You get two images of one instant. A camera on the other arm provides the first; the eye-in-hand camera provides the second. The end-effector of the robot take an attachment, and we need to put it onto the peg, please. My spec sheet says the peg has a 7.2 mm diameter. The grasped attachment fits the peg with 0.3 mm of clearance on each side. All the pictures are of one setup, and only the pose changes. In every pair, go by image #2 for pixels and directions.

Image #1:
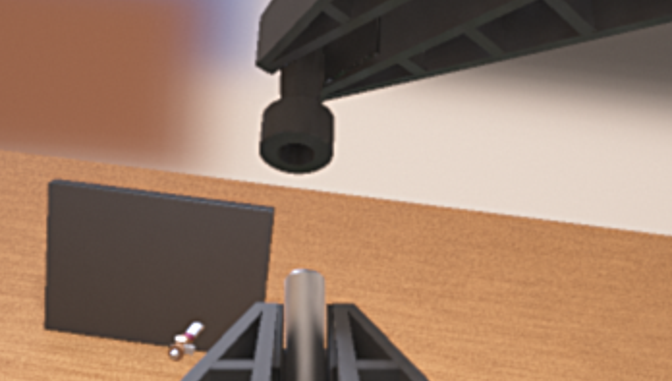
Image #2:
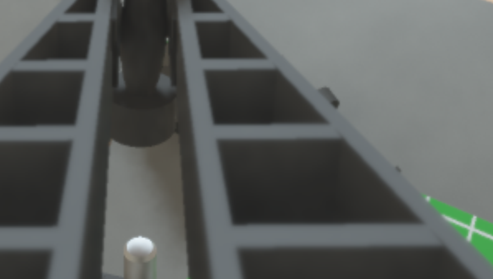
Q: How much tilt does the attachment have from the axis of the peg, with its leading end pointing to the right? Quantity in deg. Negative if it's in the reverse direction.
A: -3

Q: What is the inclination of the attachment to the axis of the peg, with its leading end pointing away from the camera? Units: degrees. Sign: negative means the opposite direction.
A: 1

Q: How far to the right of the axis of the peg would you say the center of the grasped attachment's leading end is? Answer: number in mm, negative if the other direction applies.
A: 0

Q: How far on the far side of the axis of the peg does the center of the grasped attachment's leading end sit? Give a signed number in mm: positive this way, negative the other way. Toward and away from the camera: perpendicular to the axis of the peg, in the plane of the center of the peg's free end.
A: 2
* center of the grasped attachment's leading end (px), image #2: (138, 125)

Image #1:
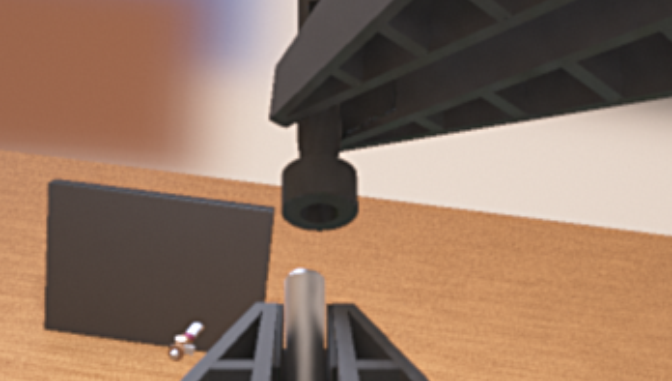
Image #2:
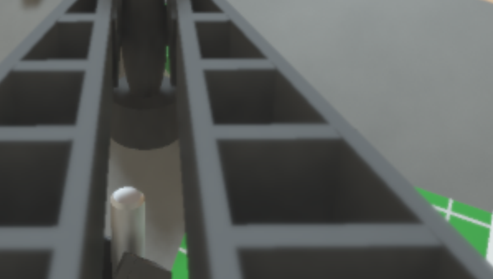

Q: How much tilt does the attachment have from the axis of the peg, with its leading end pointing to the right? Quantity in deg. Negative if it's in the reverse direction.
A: 0

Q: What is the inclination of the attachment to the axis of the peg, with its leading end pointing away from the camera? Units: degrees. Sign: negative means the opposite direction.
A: 0

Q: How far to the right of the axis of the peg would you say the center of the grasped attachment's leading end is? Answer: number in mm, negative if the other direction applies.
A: 4

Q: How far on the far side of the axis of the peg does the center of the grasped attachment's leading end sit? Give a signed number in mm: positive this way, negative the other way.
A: 0
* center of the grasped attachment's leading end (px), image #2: (145, 129)

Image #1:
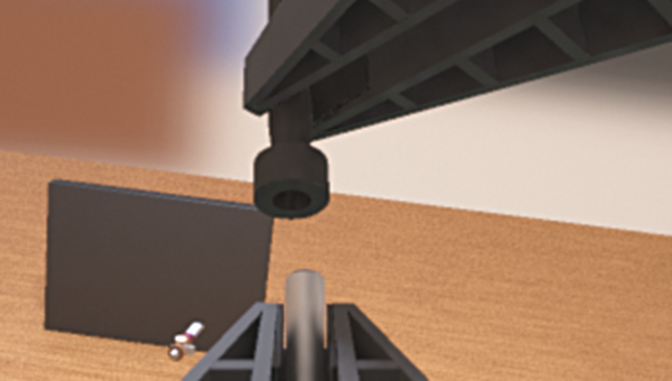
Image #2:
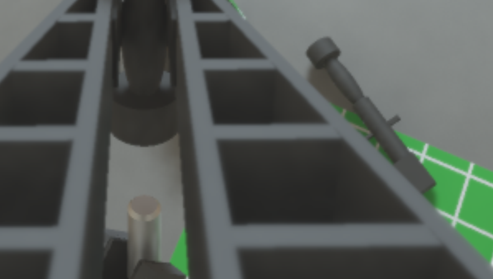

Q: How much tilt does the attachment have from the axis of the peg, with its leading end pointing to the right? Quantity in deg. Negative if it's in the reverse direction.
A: 0

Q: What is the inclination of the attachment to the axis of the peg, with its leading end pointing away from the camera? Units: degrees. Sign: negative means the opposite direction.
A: -2

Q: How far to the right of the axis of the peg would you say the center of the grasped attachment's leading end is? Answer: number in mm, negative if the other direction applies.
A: 0

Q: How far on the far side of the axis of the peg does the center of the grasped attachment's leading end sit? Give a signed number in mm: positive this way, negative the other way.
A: 4
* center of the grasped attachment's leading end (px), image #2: (144, 123)

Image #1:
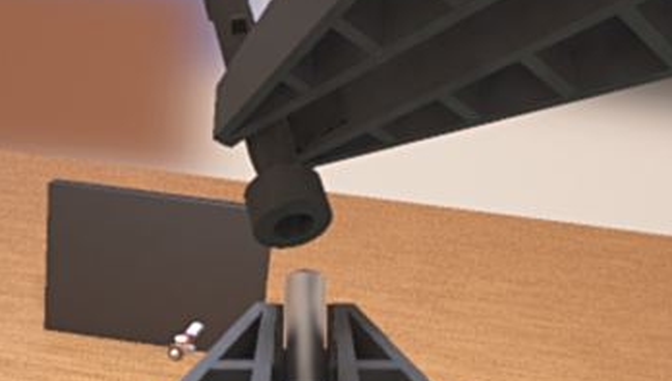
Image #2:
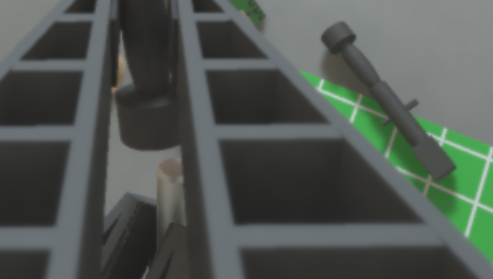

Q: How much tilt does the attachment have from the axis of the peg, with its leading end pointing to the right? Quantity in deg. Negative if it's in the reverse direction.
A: 7

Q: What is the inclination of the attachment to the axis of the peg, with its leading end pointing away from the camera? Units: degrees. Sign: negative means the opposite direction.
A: -13

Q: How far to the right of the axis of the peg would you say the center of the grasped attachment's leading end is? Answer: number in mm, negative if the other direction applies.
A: -3

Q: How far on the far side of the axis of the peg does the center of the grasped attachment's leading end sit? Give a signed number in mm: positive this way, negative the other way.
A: -1
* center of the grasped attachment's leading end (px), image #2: (158, 133)
